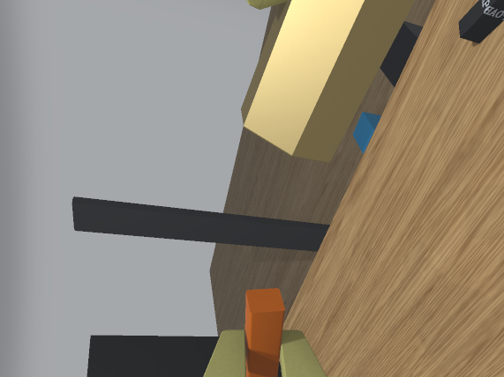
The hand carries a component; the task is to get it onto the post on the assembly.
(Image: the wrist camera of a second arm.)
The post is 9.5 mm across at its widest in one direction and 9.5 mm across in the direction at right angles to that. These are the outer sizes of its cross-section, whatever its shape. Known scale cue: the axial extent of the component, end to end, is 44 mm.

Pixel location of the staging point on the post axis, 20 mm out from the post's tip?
(269, 238)
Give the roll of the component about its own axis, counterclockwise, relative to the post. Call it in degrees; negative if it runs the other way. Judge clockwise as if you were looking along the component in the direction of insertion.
-4.8
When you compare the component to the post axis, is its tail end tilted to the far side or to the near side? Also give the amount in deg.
far side, 5.9°
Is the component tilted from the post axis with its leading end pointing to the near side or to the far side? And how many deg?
near side, 5.9°
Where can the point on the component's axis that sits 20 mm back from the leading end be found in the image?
(337, 18)
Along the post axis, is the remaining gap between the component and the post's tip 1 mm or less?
no
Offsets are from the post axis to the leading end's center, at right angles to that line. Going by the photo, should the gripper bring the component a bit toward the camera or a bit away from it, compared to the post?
A bit away from the camera, 8.5 mm.
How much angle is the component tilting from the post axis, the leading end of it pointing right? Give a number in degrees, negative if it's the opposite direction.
-20.0
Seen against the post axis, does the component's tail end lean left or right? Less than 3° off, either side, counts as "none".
right
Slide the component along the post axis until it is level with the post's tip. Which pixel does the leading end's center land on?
(269, 322)
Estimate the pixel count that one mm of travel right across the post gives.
3.7
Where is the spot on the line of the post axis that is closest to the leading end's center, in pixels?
(277, 119)
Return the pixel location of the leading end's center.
(284, 137)
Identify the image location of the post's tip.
(265, 300)
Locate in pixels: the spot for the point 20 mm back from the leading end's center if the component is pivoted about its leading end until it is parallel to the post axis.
(294, 6)
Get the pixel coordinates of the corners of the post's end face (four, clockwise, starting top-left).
(245, 290), (279, 287), (285, 310), (250, 313)
